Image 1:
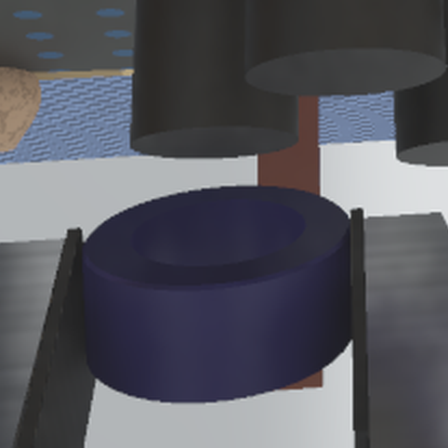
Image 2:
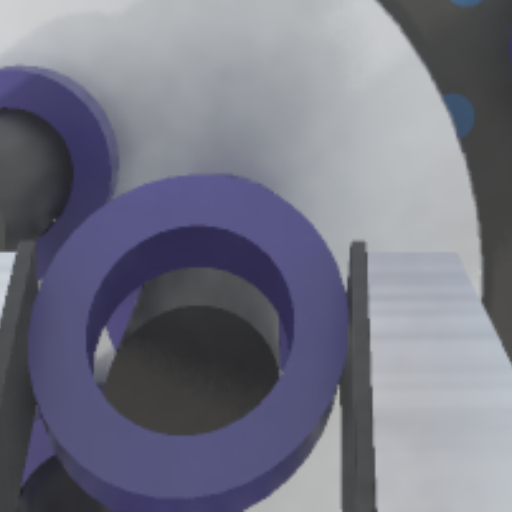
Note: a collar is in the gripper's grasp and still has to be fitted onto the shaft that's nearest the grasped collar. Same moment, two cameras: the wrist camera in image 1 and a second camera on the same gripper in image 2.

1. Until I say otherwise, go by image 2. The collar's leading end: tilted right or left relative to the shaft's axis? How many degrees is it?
left, 1°

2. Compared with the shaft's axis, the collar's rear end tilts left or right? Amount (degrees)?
right, 1°

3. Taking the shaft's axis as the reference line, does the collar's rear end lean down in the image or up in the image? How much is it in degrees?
up, 28°

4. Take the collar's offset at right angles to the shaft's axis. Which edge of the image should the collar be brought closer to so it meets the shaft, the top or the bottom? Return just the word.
bottom
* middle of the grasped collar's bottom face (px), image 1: [219, 230]
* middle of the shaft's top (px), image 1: [215, 143]
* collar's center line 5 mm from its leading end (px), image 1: [221, 286]
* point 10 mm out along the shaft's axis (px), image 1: [213, 264]
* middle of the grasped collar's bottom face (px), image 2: [192, 363]
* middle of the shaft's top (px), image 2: [193, 397]
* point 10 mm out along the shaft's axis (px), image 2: [187, 431]
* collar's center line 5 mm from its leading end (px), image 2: [191, 344]
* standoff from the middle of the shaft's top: 6.8 mm
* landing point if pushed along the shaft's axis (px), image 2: [195, 344]
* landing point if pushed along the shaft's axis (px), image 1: [220, 152]
